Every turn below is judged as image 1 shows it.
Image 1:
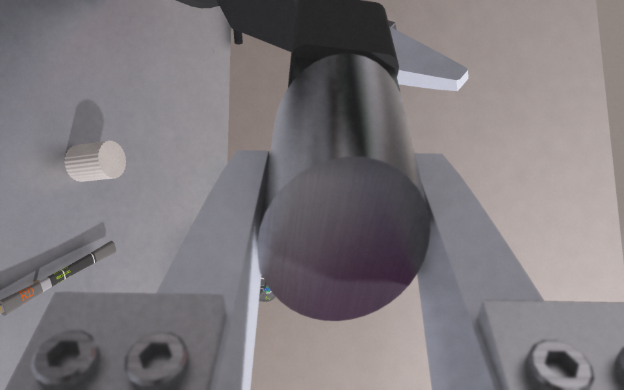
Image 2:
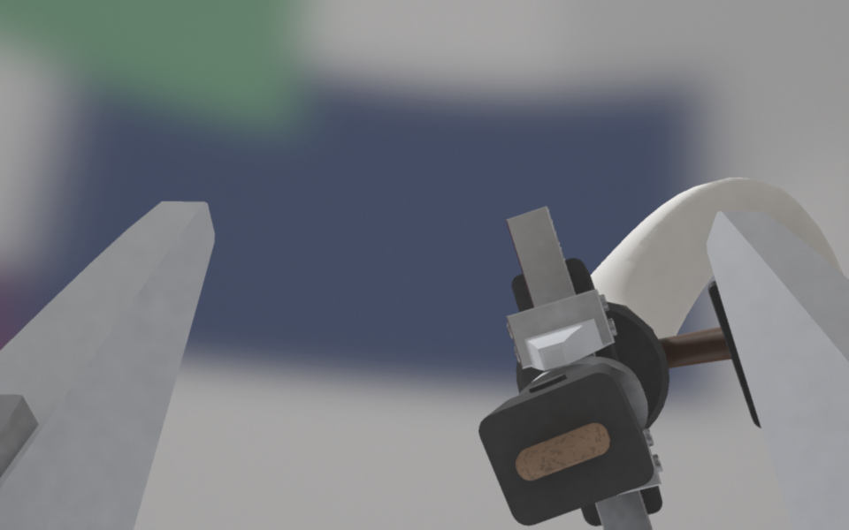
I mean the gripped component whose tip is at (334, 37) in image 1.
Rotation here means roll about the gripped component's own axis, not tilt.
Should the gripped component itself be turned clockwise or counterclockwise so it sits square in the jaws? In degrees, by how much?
6° counterclockwise
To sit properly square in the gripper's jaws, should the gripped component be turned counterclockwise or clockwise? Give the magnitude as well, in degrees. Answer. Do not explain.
6° counterclockwise
